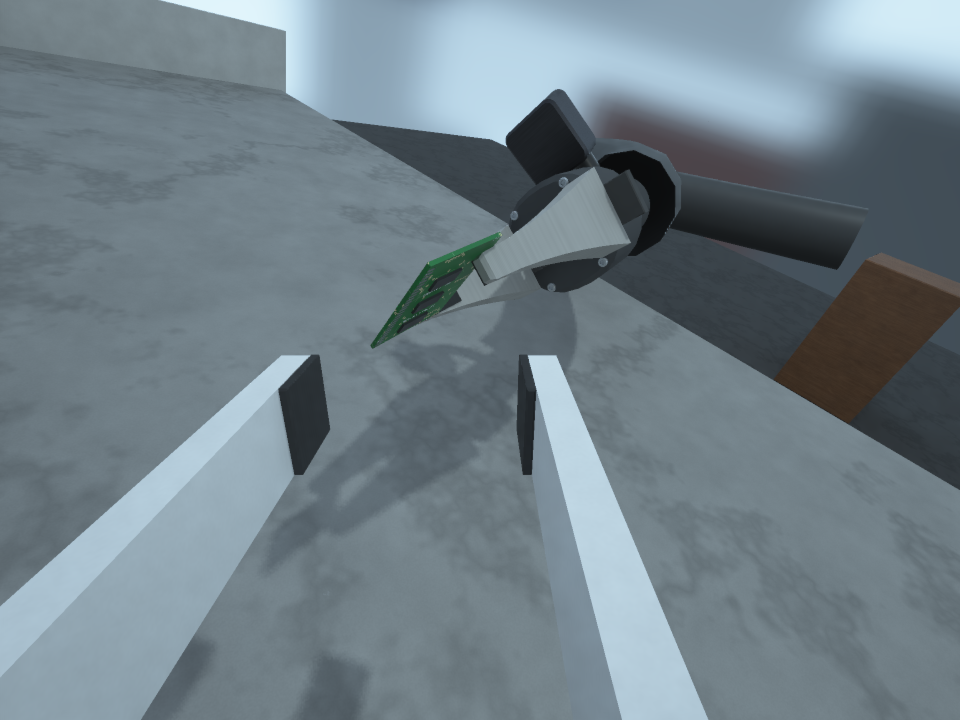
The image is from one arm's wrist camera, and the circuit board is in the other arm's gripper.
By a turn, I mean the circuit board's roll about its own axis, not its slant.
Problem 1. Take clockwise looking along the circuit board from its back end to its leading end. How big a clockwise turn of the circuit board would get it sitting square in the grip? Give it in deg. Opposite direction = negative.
-14
